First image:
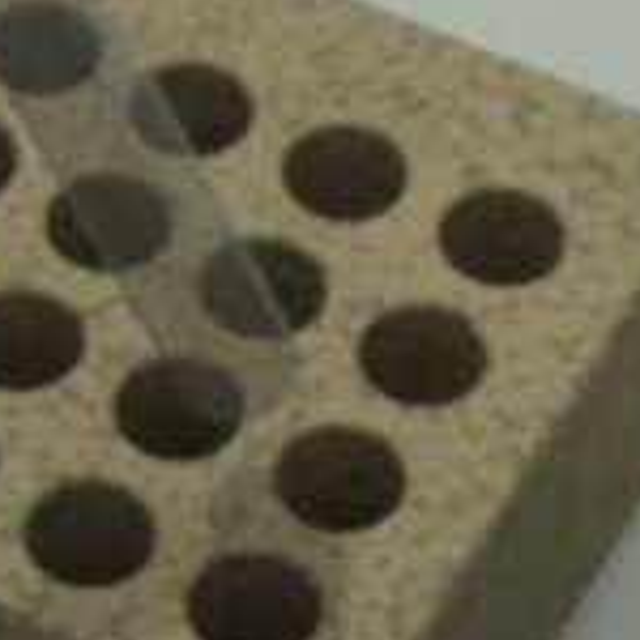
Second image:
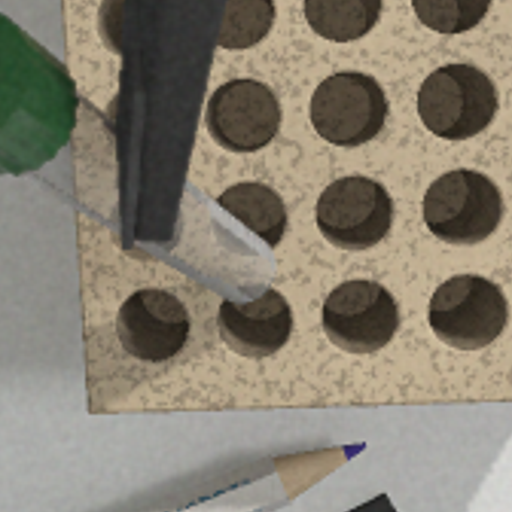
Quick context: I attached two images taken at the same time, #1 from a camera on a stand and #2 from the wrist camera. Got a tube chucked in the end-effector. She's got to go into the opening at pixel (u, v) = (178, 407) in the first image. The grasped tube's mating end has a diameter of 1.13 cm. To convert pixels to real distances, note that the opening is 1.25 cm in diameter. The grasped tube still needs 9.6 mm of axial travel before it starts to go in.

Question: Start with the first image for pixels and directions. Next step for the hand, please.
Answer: Swing the tube's tail end 21° right and 4° to the far side, pivoting on its leading end. Shift the tube 6 mm left and 4 mm to the far side. Then slide it straight in.
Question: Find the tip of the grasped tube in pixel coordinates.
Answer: (245, 377)
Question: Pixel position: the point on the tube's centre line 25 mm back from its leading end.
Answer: (152, 213)
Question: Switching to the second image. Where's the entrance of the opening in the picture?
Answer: (248, 219)
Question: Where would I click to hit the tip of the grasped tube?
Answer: (243, 269)
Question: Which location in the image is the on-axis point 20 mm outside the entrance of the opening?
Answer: (244, 229)
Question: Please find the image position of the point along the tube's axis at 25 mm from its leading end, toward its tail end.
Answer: (198, 238)
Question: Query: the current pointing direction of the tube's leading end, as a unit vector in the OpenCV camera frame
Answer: [0.40, 0.23, 0.89]
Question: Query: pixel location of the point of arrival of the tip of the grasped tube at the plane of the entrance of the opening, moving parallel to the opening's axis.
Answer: (244, 262)
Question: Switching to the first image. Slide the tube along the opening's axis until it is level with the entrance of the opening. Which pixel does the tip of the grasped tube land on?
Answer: (241, 443)
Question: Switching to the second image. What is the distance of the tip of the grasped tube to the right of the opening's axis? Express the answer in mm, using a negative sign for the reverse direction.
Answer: 0
